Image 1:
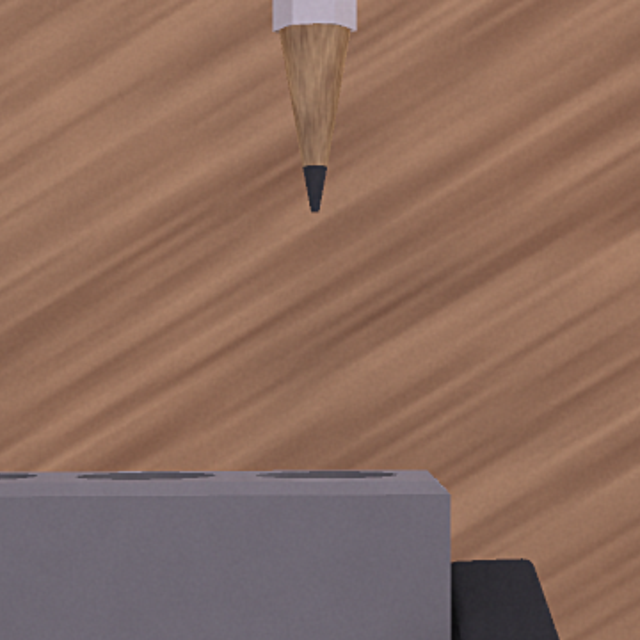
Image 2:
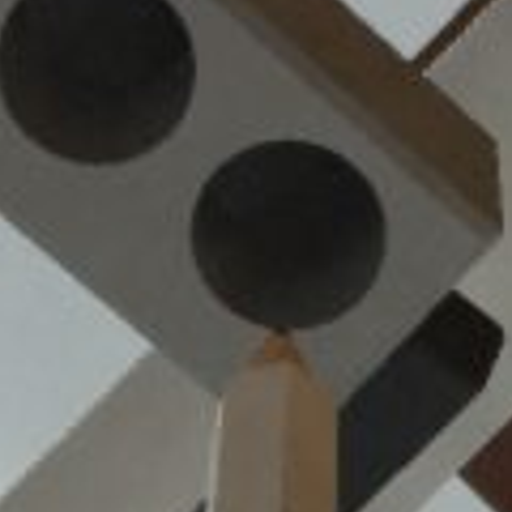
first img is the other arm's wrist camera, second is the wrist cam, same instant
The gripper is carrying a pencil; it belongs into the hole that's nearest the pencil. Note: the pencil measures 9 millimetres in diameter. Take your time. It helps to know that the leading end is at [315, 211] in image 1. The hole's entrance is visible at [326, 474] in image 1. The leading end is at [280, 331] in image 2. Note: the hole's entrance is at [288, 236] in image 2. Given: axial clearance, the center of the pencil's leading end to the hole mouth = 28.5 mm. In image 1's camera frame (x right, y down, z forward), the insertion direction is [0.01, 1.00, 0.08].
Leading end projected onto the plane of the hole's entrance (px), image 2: [289, 214]
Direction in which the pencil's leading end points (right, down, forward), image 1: [0.00, 1.00, 0.07]
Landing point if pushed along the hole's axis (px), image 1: [316, 474]
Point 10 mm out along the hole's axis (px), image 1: [326, 382]

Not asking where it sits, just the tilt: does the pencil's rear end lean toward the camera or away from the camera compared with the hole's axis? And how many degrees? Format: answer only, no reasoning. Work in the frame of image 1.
0 degrees
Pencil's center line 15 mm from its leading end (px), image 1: [314, 71]

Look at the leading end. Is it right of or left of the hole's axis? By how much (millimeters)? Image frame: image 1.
Left, 1.1 mm
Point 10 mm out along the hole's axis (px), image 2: [285, 275]

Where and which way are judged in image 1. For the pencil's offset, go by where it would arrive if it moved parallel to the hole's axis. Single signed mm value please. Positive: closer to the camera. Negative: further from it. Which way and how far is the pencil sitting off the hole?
-1.3

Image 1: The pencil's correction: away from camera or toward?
Toward the camera.
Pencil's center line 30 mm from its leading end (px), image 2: [271, 477]
